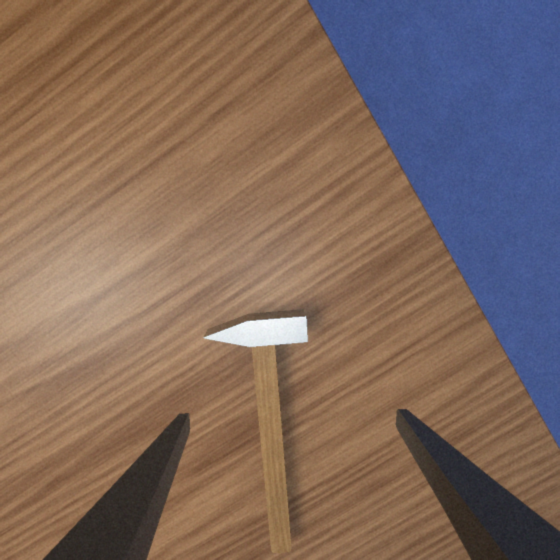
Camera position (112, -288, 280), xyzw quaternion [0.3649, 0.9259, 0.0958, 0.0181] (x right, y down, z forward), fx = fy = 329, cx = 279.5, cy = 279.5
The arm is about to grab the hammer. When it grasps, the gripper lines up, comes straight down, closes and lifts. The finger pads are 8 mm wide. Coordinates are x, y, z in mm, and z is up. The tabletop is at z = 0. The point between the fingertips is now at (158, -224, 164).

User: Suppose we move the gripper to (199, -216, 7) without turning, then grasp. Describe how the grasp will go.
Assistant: It's held firmly, and lifts cleanly.
